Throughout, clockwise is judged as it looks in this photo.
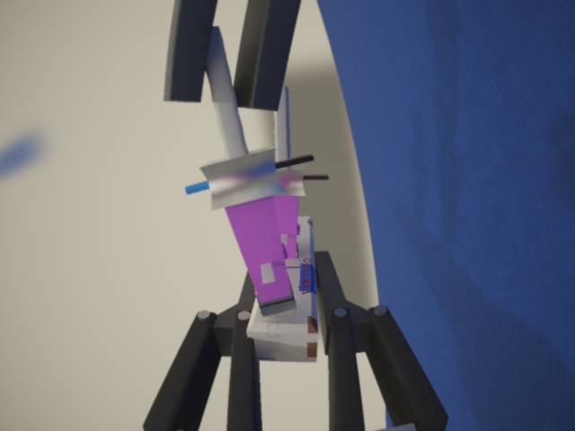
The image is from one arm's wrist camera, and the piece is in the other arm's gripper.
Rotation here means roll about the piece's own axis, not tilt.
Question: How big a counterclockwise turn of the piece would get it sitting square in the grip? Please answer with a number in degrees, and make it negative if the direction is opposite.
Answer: 22
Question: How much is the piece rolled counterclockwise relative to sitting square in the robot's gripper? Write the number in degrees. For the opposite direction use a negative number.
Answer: -22
